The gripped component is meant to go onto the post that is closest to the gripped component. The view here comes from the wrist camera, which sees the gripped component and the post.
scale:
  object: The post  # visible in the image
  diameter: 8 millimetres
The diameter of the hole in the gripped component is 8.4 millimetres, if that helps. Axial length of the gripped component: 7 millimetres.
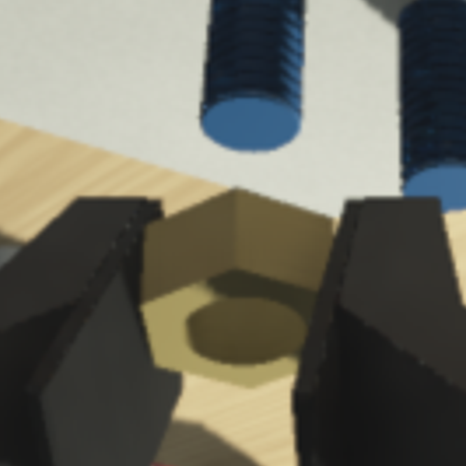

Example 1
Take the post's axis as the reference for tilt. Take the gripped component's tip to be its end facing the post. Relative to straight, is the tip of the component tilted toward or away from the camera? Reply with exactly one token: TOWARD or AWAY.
AWAY
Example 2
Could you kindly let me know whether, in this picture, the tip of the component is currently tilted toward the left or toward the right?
The tip is tilted toward the left.
